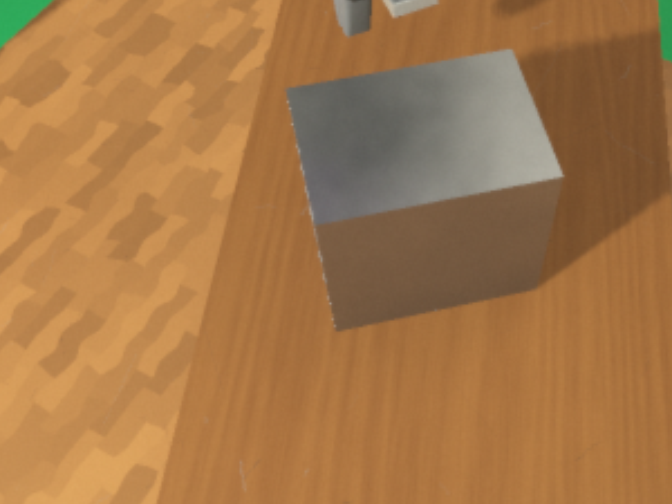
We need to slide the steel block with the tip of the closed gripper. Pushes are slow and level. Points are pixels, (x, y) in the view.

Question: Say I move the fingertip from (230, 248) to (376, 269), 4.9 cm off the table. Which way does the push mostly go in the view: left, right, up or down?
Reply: right

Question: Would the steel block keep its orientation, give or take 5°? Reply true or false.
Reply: false
